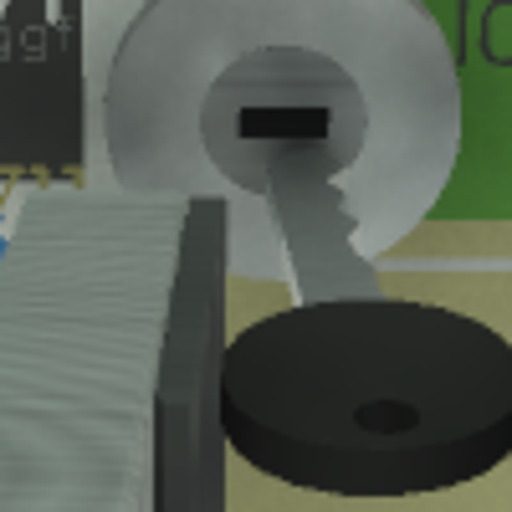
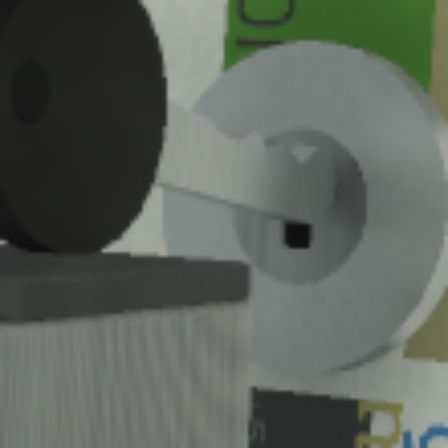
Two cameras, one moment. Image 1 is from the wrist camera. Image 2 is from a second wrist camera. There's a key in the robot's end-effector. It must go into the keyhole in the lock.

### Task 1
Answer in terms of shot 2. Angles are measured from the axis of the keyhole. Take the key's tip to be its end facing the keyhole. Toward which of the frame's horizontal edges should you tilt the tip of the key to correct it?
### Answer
Toward the top edge

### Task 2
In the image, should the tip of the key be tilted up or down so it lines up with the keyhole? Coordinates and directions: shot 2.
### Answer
up

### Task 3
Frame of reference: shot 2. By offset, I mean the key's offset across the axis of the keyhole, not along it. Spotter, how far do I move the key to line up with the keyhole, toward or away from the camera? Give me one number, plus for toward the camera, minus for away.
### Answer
-2.6 mm

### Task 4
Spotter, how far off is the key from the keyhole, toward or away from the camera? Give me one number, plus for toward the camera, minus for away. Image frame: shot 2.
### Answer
+2.6 mm

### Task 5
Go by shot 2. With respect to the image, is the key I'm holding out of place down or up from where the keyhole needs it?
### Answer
up

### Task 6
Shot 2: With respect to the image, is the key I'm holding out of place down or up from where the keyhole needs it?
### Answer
up

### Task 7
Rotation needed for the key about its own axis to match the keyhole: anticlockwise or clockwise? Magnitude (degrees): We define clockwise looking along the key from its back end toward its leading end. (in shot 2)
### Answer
0°
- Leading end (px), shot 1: (302, 163)
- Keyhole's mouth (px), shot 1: (284, 122)
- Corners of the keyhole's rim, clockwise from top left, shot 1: (239, 106), (329, 106), (328, 138), (239, 138)
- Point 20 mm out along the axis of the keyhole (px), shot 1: (290, 250)
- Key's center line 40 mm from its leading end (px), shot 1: (389, 451)
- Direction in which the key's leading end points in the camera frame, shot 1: [-0.18, -0.37, 0.91]
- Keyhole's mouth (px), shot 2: (299, 206)
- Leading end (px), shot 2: (322, 189)
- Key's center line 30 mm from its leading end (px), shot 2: (92, 117)
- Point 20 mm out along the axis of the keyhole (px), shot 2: (152, 192)
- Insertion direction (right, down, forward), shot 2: [0.53, 0.08, 0.84]
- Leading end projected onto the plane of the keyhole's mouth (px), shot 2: (330, 189)
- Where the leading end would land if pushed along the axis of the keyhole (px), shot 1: (302, 156)

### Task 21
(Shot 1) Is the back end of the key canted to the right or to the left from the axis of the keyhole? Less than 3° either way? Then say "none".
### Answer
Right

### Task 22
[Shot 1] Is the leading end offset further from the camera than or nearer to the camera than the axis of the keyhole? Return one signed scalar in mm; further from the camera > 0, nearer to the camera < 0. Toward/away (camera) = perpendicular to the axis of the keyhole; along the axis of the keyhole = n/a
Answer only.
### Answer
2.8

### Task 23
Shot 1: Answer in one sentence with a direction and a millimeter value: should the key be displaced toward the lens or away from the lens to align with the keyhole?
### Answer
It should be displaced 2.8 mm toward the lens.
